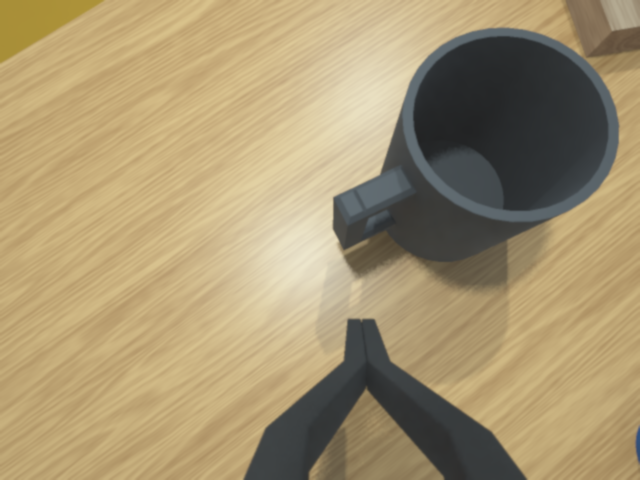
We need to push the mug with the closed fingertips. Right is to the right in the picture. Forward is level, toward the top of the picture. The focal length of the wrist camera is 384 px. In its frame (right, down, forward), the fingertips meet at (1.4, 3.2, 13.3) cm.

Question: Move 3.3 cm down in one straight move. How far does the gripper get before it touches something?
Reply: All the way

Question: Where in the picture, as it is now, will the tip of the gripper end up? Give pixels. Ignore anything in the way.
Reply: (355, 330)

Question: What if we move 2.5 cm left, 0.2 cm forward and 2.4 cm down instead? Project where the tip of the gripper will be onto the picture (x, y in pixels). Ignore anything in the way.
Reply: (294, 324)

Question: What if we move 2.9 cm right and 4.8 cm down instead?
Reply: (416, 329)

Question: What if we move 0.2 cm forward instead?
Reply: (360, 326)

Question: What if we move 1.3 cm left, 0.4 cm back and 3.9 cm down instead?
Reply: (324, 339)

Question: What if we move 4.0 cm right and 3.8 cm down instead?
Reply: (445, 330)

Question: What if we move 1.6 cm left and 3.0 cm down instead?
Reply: (316, 330)

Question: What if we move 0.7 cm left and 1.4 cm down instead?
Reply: (338, 331)
